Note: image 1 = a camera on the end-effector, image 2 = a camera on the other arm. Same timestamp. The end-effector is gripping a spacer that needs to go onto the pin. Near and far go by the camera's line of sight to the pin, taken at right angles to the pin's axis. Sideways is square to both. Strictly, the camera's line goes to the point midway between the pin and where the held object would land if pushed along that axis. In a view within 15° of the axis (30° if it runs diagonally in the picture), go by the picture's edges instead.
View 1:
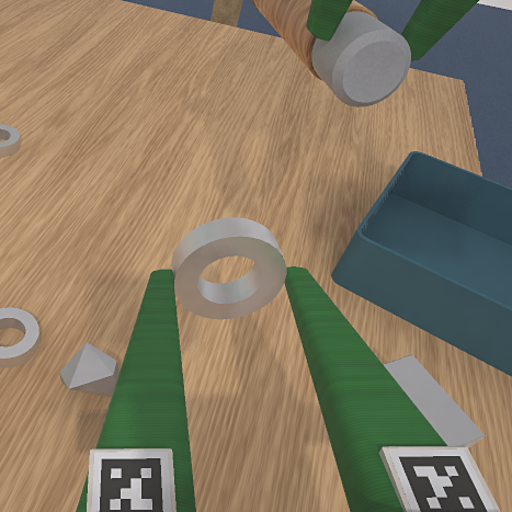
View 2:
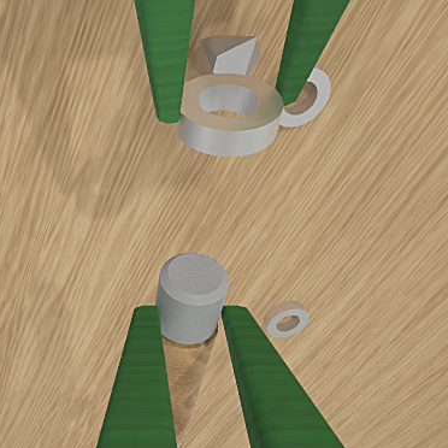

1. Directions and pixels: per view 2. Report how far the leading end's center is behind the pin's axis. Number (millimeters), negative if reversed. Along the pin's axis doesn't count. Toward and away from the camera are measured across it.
64.3
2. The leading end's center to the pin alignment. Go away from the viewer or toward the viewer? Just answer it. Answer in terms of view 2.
Toward
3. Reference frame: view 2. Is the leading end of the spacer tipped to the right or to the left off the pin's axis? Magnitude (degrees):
Right, 2.4°
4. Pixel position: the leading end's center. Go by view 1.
(224, 260)
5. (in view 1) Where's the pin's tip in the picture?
(373, 72)
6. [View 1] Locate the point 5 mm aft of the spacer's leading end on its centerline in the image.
(227, 271)
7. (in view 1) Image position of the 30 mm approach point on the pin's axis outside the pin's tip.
(430, 122)
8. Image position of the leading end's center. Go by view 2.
(224, 126)
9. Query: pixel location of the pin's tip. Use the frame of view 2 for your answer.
(195, 273)
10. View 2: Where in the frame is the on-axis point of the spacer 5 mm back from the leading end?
(226, 113)
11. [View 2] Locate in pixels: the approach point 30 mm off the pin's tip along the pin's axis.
(215, 185)
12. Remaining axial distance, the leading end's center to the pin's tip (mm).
2.8 mm
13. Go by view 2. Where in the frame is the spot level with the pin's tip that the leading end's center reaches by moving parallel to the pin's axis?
(222, 133)
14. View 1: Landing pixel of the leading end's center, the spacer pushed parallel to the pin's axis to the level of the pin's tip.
(222, 255)
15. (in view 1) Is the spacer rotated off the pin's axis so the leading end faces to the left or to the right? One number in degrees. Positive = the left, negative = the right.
0.8
